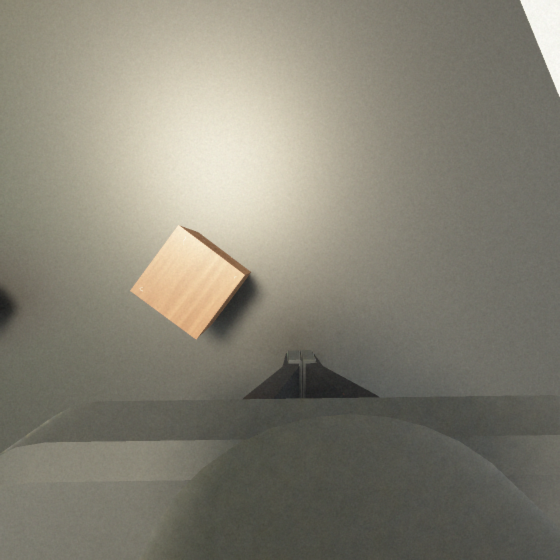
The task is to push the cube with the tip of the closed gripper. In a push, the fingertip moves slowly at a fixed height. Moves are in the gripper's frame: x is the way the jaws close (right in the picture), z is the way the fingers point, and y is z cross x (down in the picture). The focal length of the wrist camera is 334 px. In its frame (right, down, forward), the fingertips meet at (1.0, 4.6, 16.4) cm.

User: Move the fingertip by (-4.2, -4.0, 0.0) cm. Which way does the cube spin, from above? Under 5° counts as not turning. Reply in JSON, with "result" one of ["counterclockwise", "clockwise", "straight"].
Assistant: {"result": "straight"}
